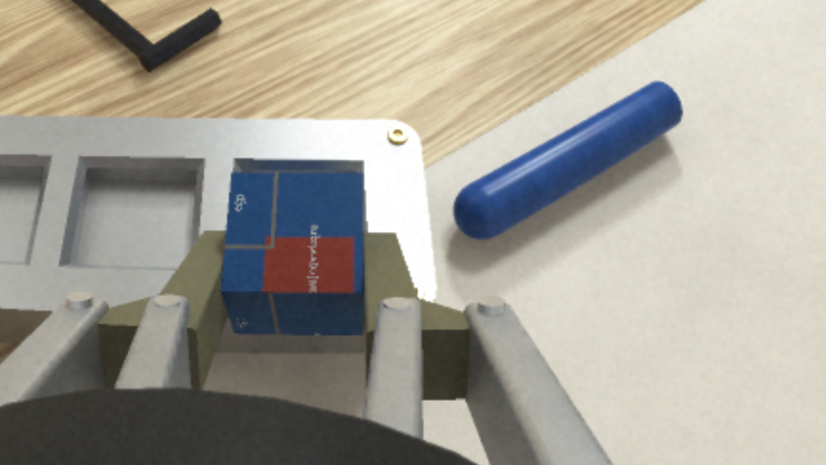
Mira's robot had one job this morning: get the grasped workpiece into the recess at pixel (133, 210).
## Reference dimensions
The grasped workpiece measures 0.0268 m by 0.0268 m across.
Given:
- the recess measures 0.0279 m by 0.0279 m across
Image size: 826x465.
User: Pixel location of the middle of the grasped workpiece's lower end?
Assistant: (299, 277)
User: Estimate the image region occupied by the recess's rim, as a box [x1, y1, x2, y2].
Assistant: [68, 162, 196, 263]
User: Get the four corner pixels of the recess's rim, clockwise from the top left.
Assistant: (85, 162), (196, 164), (188, 263), (68, 259)
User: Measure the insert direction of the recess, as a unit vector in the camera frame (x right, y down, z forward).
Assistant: [-0.06, 0.65, 0.75]
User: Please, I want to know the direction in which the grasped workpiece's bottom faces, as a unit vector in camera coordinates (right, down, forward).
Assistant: [0.00, 0.61, 0.79]
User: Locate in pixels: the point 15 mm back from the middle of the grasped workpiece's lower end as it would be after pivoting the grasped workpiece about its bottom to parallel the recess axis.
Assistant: (300, 241)
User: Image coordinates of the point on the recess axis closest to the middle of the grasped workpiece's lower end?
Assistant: (131, 200)
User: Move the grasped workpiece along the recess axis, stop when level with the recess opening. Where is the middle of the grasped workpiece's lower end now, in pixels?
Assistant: (299, 287)
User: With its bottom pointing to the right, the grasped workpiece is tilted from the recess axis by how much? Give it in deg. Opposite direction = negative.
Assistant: +4
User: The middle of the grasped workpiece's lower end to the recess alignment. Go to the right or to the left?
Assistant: Left
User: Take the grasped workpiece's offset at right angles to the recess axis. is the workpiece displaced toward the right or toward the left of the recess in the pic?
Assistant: toward the right
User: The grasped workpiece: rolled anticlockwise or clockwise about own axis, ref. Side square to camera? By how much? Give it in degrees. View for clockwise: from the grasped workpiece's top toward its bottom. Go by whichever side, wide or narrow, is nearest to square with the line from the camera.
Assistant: 8 deg clockwise
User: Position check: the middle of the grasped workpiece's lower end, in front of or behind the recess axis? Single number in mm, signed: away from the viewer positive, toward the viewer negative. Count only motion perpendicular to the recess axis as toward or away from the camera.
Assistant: -26
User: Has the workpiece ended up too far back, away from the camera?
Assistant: No
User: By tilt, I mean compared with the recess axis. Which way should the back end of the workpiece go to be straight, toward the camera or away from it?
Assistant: Away from the camera, by 3°.
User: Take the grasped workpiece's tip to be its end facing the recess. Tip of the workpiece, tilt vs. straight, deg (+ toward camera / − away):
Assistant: -3°
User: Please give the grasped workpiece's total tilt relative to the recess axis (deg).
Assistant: 5
